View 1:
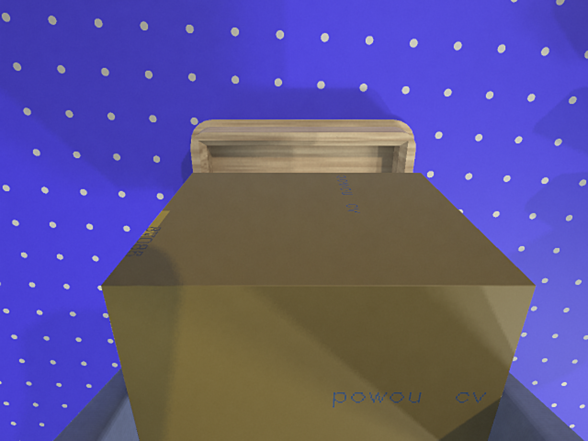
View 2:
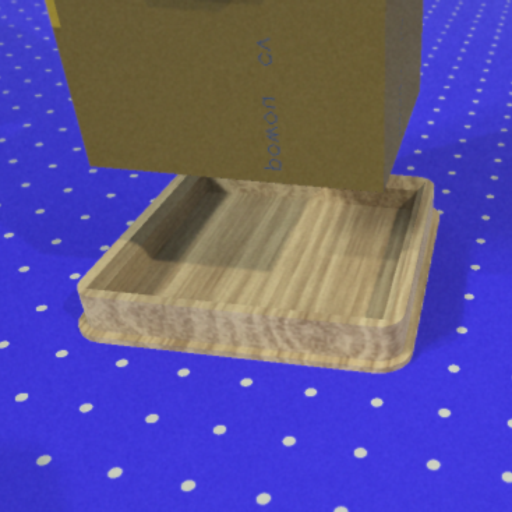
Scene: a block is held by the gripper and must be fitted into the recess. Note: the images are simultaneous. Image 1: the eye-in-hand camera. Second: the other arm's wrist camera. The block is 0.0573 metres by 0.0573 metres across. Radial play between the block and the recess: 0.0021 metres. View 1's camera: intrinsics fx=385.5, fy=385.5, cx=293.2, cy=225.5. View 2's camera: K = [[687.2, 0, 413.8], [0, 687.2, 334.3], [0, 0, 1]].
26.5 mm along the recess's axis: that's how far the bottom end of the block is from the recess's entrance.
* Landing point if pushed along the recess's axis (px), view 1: [303, 230]
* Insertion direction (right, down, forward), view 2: [-0.04, 0.79, 0.62]
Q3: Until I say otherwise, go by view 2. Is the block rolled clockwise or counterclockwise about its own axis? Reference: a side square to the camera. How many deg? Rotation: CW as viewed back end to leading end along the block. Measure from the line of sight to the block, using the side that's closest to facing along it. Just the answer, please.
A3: Clockwise, 18°
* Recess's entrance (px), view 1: [302, 235]
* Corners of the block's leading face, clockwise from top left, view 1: [192, 172], [420, 172], [395, 348], [212, 348]
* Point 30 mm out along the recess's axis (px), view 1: [304, 283]
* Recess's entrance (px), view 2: [278, 227]
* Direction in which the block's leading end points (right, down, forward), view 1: [0.00, -0.42, 0.91]
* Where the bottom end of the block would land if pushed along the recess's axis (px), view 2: [286, 229]
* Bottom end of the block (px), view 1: [305, 270]
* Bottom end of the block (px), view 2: [276, 123]
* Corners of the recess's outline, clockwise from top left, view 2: [203, 165], [417, 184], [382, 313], [99, 284]
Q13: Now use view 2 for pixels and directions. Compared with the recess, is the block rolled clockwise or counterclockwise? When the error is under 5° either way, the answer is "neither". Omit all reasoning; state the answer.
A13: neither
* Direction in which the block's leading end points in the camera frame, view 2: [-0.04, 0.79, 0.62]
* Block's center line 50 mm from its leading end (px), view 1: [313, 429]
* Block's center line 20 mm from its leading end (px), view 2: [268, 28]
